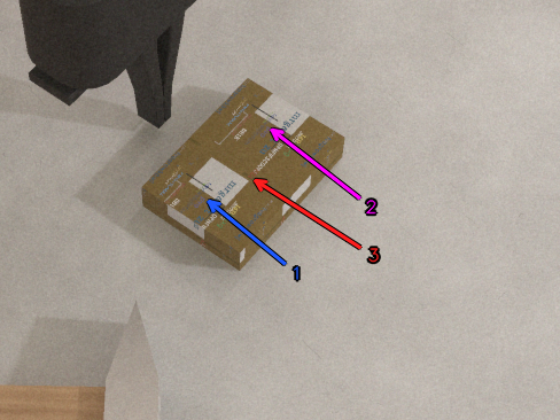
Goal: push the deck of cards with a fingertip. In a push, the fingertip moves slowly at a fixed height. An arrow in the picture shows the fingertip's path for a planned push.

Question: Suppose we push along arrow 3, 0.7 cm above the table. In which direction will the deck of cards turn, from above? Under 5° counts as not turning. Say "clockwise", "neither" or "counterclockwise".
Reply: neither
